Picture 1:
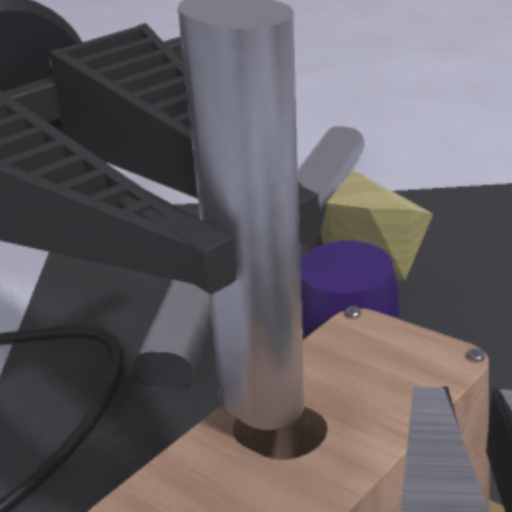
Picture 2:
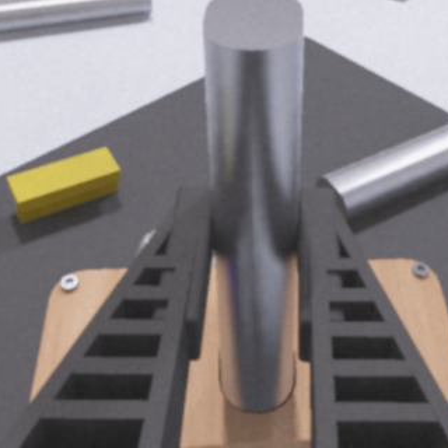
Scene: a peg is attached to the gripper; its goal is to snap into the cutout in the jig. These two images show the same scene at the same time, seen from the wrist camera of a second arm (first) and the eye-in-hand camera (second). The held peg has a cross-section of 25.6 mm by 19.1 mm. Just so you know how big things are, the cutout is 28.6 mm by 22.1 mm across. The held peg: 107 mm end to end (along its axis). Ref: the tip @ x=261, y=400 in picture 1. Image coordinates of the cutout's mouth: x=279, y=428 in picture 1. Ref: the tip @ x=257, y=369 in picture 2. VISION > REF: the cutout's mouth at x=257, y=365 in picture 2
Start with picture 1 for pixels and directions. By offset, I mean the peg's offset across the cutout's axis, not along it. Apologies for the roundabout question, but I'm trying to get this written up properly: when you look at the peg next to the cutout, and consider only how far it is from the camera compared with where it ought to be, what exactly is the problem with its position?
It's too far from the camera
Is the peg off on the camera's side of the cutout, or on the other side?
the other side
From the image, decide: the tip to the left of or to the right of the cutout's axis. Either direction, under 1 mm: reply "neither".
Left
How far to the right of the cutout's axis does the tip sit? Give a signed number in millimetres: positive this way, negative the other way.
-3.3
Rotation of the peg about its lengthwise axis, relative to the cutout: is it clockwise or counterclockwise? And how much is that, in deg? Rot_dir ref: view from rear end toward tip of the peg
Clockwise, 5°
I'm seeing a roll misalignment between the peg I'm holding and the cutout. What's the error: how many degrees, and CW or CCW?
5° CW
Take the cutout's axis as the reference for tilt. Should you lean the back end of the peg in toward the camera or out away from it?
away
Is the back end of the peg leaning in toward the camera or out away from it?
toward
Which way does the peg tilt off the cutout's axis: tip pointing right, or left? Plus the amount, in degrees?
Left, 6°
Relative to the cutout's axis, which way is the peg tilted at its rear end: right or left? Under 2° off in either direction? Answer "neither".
Right
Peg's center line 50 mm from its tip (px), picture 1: x=251, y=248
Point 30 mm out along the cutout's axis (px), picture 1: x=263, y=341
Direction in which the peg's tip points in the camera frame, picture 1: [-0.01, 0.78, 0.62]
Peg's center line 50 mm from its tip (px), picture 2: x=256, y=235
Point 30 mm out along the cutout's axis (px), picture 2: x=260, y=303
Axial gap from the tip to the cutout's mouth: 7.6 mm
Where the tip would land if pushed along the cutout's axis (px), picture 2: x=256, y=383
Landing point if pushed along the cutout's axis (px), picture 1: x=266, y=420
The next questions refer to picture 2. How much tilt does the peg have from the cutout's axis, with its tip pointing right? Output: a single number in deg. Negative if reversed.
+2
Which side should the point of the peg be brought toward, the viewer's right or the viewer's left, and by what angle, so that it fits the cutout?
The viewer's left, 2°
